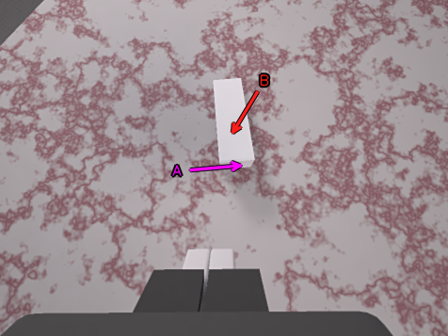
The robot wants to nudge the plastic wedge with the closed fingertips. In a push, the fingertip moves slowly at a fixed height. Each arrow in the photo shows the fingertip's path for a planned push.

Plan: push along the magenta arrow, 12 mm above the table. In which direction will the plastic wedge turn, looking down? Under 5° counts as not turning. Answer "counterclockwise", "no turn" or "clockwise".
counterclockwise
